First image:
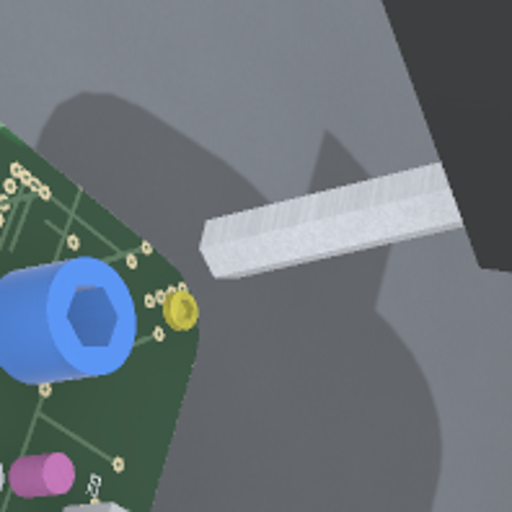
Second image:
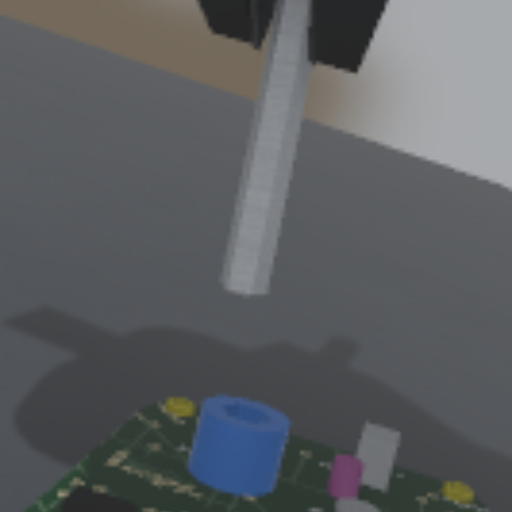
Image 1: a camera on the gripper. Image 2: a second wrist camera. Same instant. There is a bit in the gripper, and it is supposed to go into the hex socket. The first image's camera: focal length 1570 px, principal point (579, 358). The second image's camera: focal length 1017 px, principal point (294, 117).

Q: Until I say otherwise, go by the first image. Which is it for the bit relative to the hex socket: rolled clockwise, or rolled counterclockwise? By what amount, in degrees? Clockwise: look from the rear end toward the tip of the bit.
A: 1° counterclockwise
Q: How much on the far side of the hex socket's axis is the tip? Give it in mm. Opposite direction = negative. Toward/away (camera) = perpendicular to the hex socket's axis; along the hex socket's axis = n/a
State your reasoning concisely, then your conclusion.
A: The first image: tip at (218, 250), hex socket at (92, 316)
The second image: tip at (242, 291), hex socket at (246, 413)
Let g be the gap along the axis, d the offset away from the first image's camera, and s the offset downward in the first image
s ≈ -4.3 mm
In the first image it looks 13.0 mm out along the axis: 0.71 g + 0.7 d + 0.01 s = 13.0
In the second image it looks 15.6 mm out along the axis: 0.95 g + 0.26 d + 0.16 s = 15.6
Solving: g = 16.7 mm, d = 1.7 mm
Final answer: 1.7
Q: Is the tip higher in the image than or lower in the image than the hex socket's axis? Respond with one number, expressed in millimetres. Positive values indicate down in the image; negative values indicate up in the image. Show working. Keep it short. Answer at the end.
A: Tip at (218, 250), hex socket at (92, 316)
Gap along the axis ≈ 16.6 mm
Pushed straight in, it lands at (96, 273)
Its miss has a component of 41.5 px up in the image
Scale that way ≈ 9.58 px/mm
Offset = 41.5 / 9.58 = 4.3 mm
Final answer: -4.3
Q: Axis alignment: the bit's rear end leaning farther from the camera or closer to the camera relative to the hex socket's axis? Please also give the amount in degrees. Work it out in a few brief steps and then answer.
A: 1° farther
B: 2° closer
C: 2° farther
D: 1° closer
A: Tip at (218, 250)
20 mm back along its center line: (383, 211)
If it were straight, that would be at (381, 219)
The difference has a component of 3.7 px farther from the camera
At about 5.93 px/mm, that's 3.7 / 5.93 = 0.6 mm
Its rear end leans asin(0.6 / 20) = 2° that way, so its tip points closer to the camera
Final answer: C
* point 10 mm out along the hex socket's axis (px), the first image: (165, 303)
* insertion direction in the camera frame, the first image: [-0.88, 0.11, 0.46]
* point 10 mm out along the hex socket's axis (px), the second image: (264, 344)
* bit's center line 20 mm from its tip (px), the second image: (271, 149)
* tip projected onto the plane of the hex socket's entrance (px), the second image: (213, 406)
